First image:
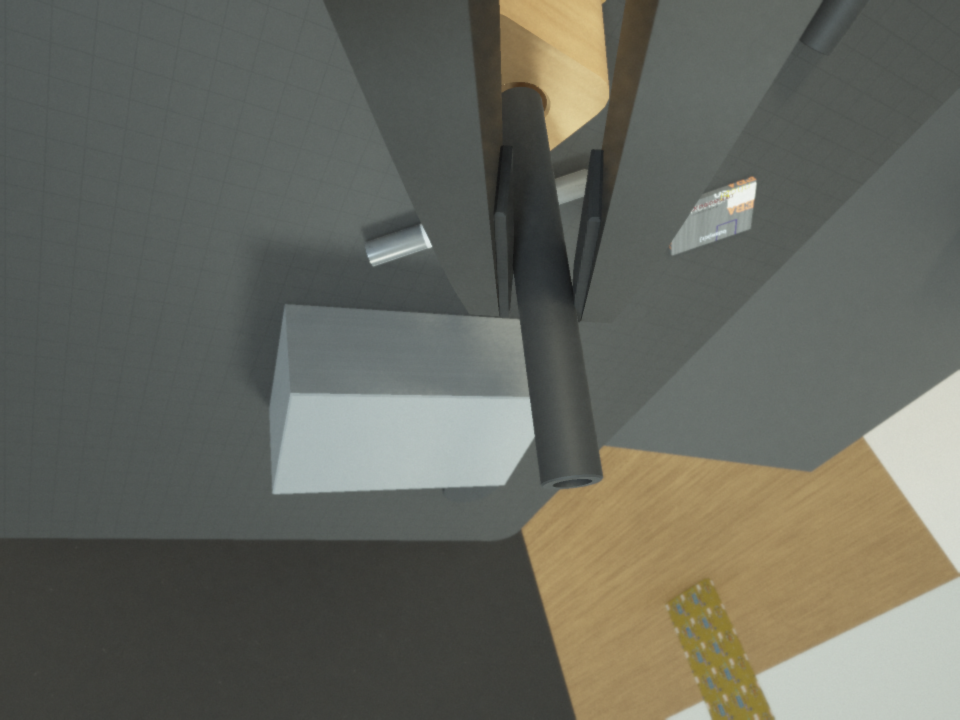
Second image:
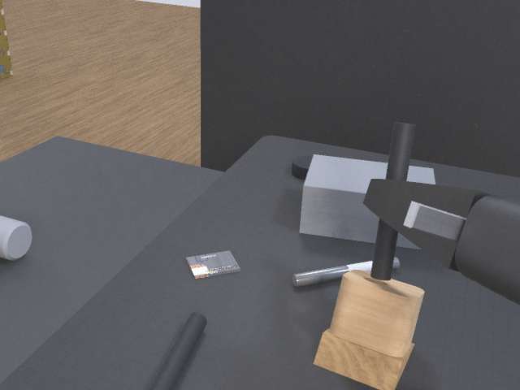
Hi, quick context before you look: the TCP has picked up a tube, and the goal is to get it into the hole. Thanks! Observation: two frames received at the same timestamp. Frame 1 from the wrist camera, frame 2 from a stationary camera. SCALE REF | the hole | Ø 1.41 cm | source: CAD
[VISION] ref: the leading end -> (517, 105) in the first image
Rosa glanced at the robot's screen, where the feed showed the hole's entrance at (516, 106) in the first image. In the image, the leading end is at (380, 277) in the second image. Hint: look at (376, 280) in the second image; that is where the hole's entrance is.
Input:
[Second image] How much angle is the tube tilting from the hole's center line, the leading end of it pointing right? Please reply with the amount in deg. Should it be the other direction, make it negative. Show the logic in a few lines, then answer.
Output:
Leading end at (380, 277)
50 mm back along its center line: (394, 189)
If it were straight, that would be at (402, 191)
The difference has a component of 7.9 px left
At about 1.87 px/mm, that's 7.9 / 1.87 = 4.2 mm
Its back end leans asin(4.2 / 50) = 5° that way, so its leading end points right
Answer: 5

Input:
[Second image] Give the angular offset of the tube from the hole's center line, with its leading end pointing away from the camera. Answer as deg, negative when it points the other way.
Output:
2

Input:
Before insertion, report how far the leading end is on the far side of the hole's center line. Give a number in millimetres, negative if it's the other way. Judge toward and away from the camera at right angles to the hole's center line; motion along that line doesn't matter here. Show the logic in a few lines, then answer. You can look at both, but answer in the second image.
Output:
The second image: leading end at (380, 277), hole at (376, 280)
The first image: leading end at (517, 105), hole at (516, 106)
Let g be the gap along the axis, d the offset away from the second image's camera, and s the offset to the right in the second image
s ≈ 1.8 mm
In the second image it looks 2.2 mm out along the axis: 0.98 g + 0.21 d = 2.2
In the first image it looks 0.1 mm across the axis (right is positive): -0.5 d - 0.87 s = 0.1
Solving: g = 3.0 mm, d = -3.3 mm
Answer: -3.3
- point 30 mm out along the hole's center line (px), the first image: (519, 216)
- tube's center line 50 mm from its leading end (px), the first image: (545, 302)
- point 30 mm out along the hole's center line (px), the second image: (389, 229)
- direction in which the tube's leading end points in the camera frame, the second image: [-0.12, 0.98, 0.14]
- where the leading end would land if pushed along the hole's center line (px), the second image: (379, 282)
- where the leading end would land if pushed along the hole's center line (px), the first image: (517, 95)
